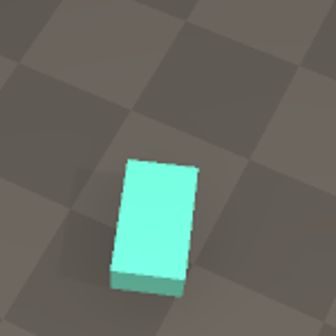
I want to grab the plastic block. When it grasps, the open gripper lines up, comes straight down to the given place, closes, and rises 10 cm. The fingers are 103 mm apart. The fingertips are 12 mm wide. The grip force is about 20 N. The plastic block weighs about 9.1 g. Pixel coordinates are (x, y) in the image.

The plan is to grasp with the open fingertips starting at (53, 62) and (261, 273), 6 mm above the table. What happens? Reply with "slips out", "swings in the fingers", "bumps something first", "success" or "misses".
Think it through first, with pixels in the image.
Way in: clear.
The fingers overlap it by 6 mm from their tips.
They meet a corner or a slope.
That's too steep for friction to hold.
Answer: slips out
